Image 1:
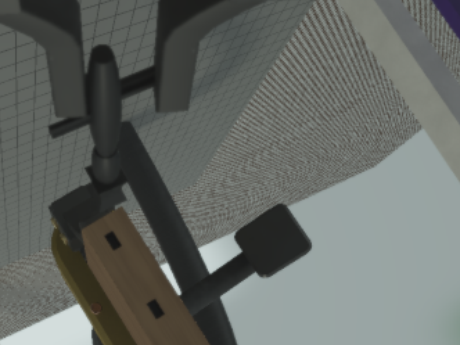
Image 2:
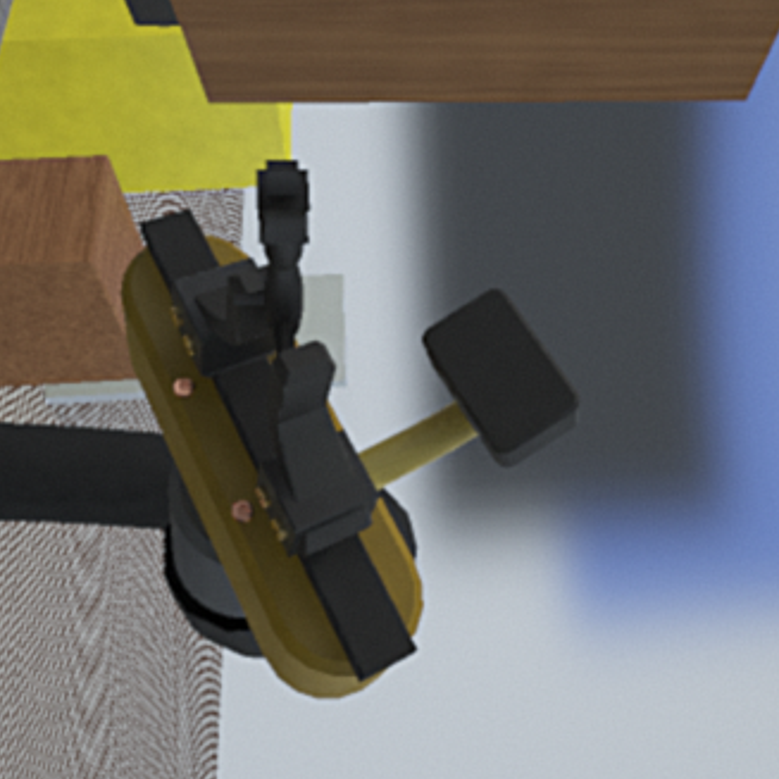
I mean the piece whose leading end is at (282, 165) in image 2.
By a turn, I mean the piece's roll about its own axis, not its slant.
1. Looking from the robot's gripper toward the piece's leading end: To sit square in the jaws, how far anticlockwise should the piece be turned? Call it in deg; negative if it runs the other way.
-23

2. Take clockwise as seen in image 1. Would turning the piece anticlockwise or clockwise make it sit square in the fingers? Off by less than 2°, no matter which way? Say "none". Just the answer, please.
clockwise
